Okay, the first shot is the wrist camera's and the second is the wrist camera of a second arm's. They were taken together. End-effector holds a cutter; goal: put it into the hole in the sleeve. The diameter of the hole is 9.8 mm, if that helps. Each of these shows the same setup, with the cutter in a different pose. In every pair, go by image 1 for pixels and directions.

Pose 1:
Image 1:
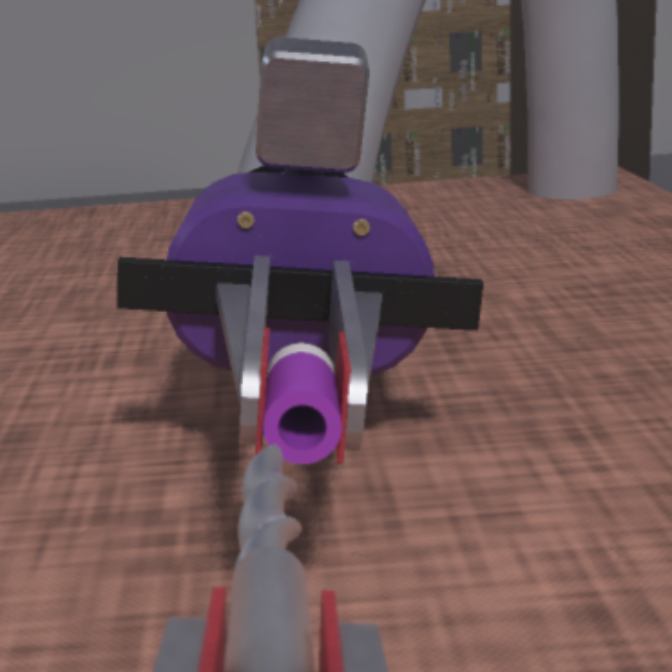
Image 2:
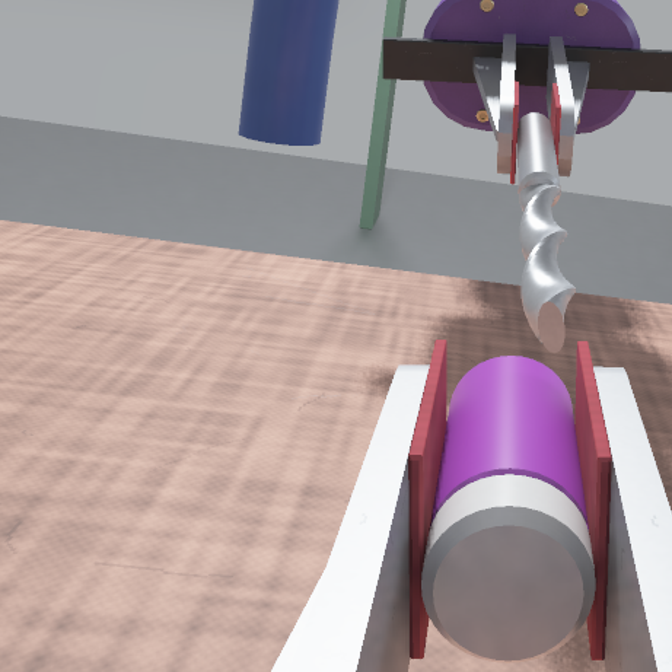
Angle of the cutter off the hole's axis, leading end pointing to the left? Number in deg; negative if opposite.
1
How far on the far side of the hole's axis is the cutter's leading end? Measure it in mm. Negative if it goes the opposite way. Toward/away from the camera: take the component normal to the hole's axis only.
-1.9
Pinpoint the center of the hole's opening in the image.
(302, 427)
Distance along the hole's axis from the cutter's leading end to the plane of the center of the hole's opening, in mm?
26.9 mm

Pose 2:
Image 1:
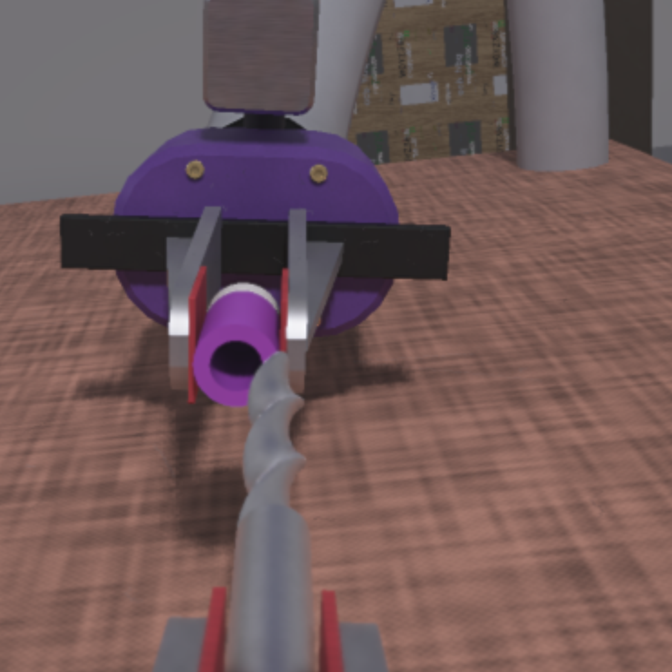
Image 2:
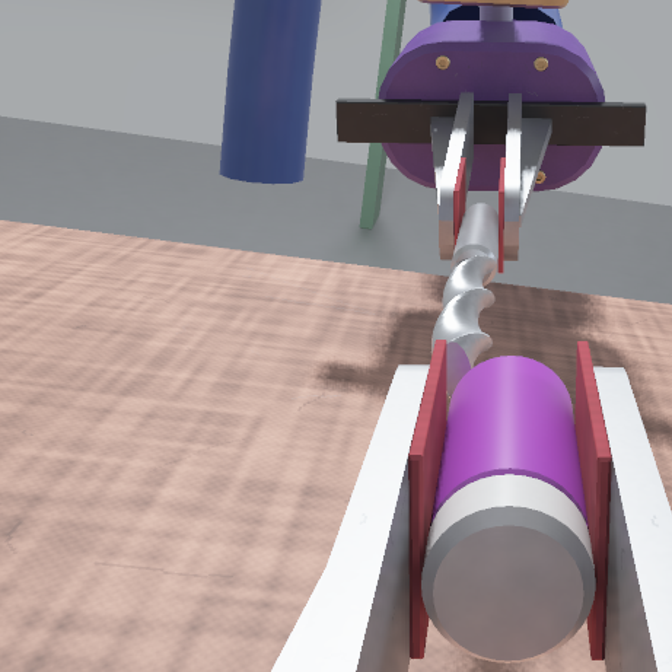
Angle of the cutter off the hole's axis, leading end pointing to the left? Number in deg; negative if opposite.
1
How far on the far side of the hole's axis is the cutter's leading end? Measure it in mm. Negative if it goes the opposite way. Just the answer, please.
-1.9
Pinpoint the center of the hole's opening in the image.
(236, 366)
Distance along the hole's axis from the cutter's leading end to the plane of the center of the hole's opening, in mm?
9.4 mm

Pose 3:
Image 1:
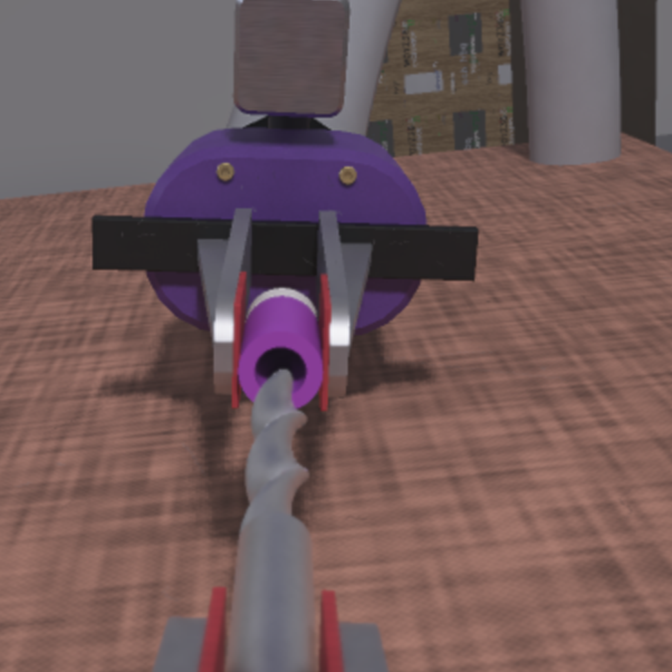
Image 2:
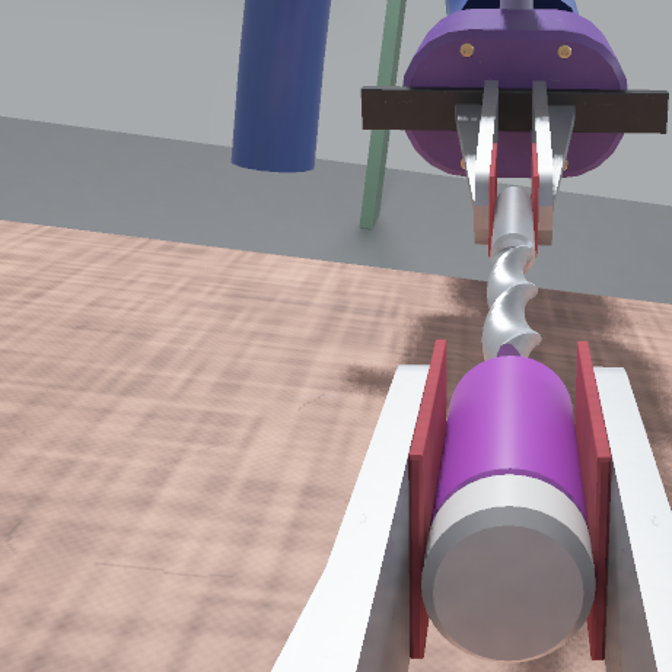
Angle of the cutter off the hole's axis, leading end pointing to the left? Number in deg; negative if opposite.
0
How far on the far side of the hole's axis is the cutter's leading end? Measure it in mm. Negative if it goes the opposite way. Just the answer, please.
0.0
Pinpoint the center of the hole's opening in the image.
(280, 371)
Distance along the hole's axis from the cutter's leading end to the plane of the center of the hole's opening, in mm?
12.7 mm

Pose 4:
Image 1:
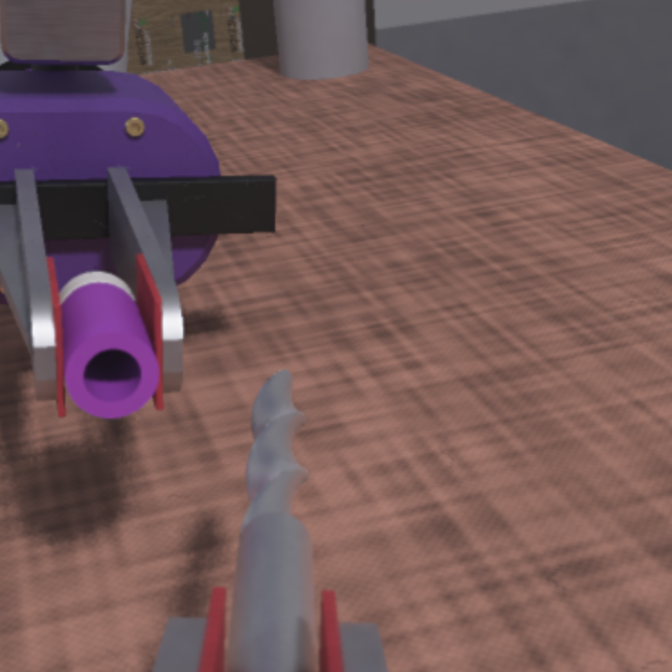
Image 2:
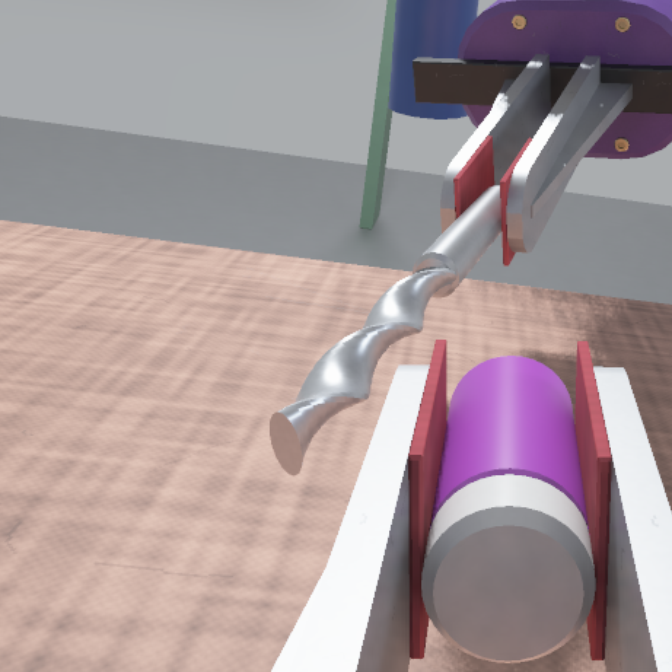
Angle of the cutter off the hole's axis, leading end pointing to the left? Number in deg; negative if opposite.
-11
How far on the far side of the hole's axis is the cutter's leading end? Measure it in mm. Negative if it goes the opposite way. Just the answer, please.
15.2
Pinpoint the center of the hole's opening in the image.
(112, 375)
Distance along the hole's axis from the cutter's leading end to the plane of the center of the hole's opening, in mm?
1.0 mm

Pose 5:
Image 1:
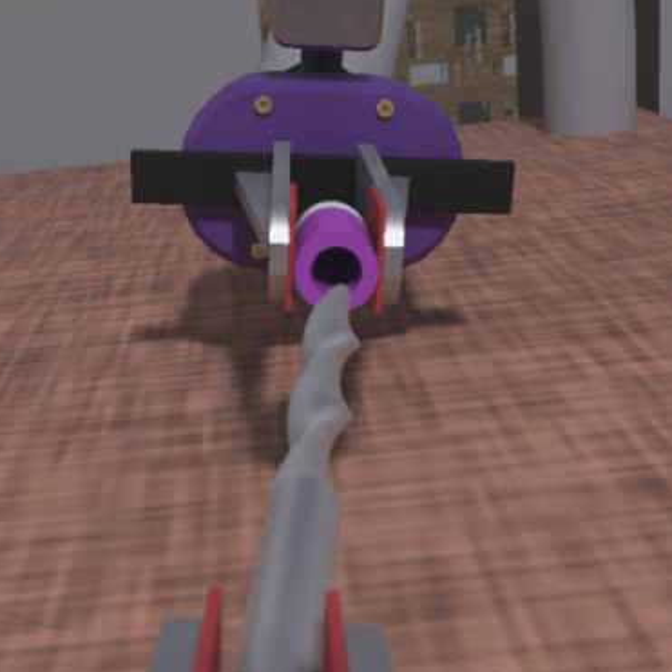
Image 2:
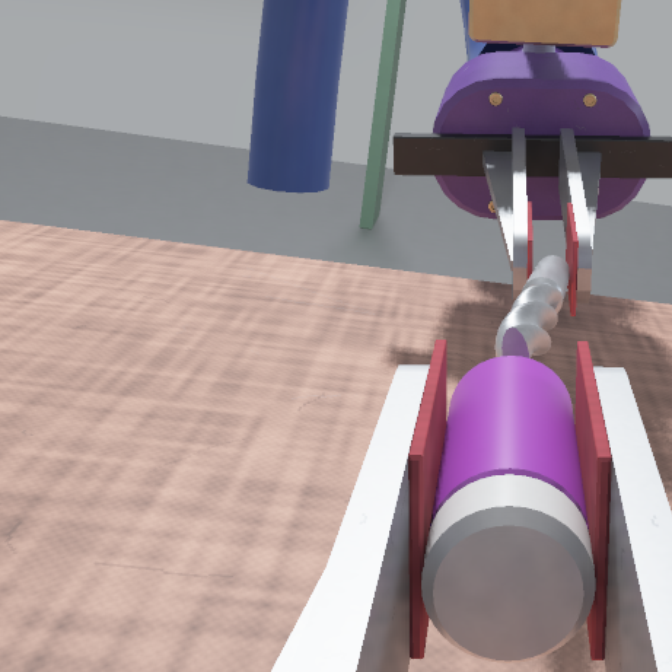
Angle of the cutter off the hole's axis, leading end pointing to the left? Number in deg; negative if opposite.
-6
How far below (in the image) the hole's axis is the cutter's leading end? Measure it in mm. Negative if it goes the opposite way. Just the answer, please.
1.5
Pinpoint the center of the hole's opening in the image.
(336, 271)
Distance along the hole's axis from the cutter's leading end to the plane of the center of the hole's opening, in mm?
22.1 mm

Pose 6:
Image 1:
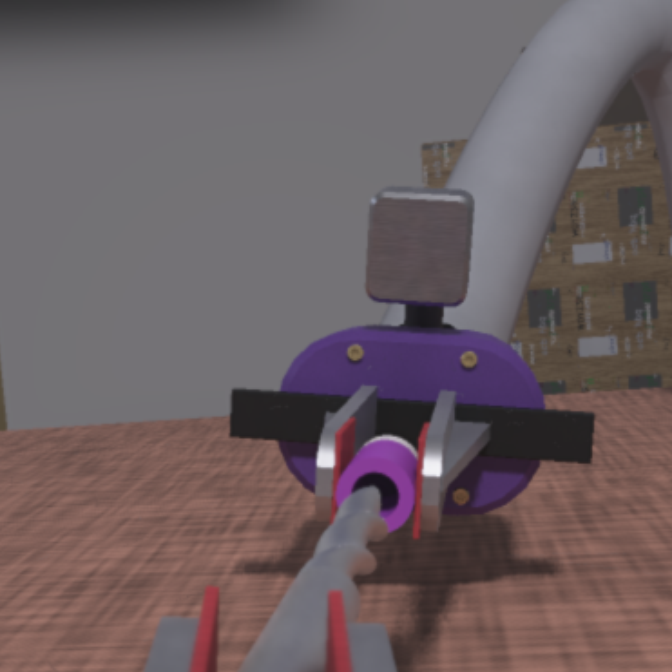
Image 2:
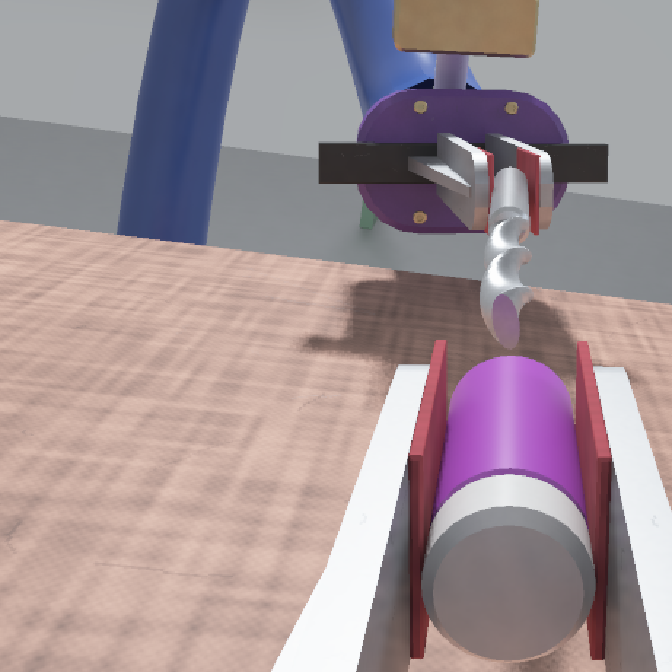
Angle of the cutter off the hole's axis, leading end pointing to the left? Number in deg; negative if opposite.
0
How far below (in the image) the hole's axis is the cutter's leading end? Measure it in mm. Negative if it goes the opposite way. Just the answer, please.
-2.2
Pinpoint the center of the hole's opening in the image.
(374, 496)
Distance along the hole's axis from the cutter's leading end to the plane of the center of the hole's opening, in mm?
27.1 mm
